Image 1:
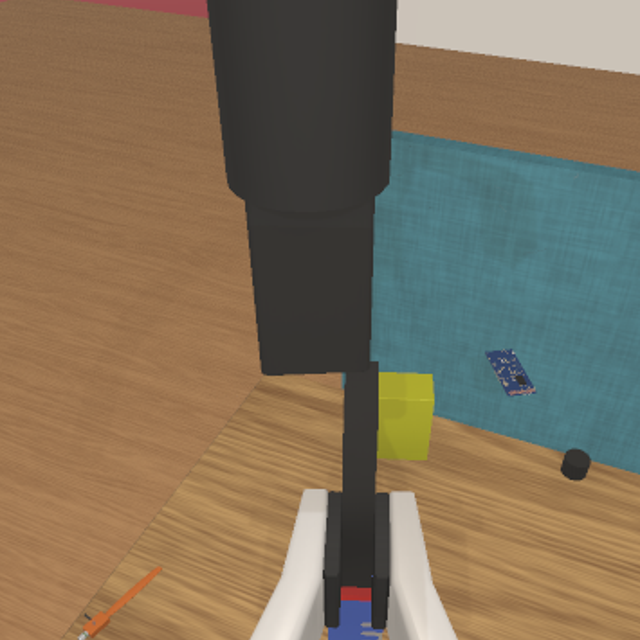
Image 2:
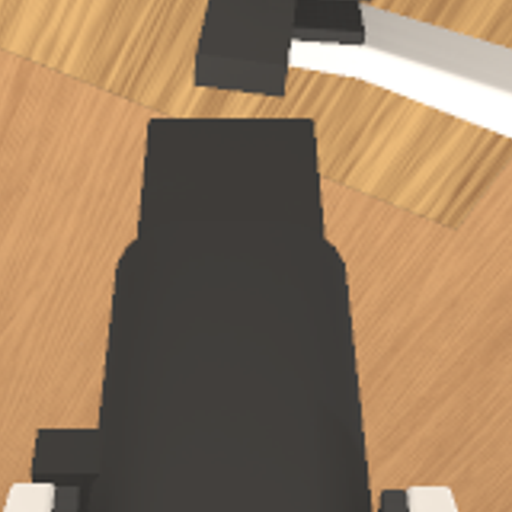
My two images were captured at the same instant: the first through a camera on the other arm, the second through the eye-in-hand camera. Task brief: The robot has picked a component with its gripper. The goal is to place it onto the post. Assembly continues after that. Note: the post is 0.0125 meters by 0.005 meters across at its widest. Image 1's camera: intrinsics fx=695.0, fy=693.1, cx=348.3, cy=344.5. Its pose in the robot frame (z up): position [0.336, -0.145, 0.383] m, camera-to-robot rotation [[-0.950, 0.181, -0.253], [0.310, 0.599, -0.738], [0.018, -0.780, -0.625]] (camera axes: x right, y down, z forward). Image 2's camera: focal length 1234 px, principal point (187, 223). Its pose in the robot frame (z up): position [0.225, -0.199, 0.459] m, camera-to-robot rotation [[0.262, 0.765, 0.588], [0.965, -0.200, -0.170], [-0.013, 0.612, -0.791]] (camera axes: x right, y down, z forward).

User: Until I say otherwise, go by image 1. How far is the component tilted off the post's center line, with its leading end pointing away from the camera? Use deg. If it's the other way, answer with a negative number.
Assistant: 5
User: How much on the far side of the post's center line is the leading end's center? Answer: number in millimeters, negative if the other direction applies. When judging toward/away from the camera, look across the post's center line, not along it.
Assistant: -0.2
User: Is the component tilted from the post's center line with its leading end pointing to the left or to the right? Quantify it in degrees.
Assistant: 1 deg right
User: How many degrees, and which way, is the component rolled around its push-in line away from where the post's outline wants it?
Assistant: 6° counterclockwise.
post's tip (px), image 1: (361, 384)
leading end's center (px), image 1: (313, 325)
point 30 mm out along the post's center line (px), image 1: (366, 189)
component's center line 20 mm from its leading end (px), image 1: (309, 193)
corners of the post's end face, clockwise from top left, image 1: (346, 360), (378, 361), (379, 410), (343, 409)
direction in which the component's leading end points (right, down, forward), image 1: [0.00, 0.79, 0.61]
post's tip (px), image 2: (240, 75)
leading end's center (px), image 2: (230, 160)
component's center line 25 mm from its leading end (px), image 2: (230, 286)
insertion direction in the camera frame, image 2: [0.12, -0.61, 0.78]
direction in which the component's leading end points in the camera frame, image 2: [0.03, -0.62, 0.78]
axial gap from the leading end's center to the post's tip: 10.2 mm
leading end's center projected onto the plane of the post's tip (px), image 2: (237, 119)
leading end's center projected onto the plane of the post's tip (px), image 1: (314, 384)
